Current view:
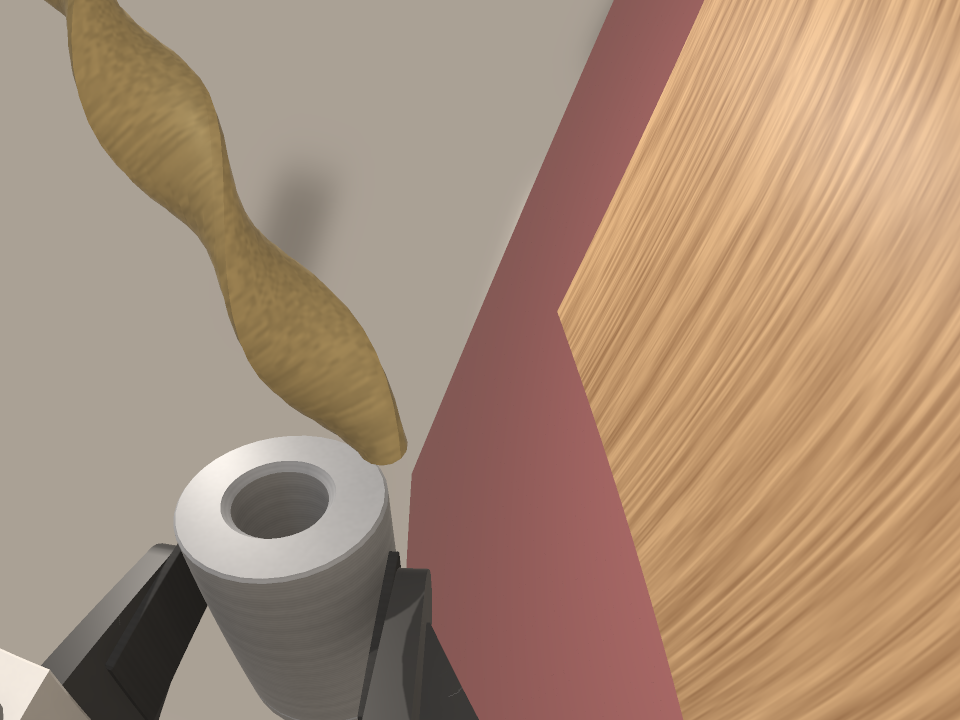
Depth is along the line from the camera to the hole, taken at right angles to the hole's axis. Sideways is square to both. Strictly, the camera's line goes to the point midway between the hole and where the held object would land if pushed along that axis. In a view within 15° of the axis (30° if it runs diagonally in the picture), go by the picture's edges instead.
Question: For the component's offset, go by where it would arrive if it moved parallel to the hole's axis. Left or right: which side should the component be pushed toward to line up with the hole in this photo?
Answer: left
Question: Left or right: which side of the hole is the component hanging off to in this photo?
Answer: right
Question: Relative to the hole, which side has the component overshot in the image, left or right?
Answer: Right
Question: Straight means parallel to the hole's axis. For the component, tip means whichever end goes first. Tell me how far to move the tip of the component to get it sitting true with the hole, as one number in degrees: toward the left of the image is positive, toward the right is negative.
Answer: 28°
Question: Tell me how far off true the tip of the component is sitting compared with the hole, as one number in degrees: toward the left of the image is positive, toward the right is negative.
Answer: -28°
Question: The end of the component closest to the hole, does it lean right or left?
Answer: It leans right.
